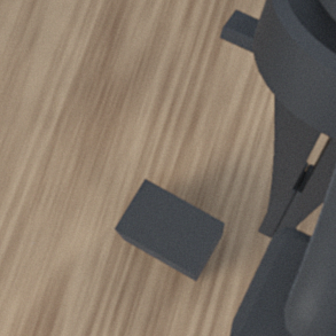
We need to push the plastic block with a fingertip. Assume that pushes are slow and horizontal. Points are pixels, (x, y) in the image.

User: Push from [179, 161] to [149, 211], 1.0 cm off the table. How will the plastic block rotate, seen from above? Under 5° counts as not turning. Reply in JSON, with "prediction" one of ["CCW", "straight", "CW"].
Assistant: {"prediction": "CCW"}
